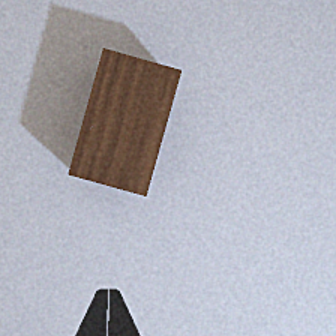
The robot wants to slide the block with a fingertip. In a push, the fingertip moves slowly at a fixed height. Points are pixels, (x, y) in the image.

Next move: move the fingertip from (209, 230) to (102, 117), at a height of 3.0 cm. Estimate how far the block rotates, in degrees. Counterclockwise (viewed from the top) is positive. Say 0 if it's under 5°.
-32
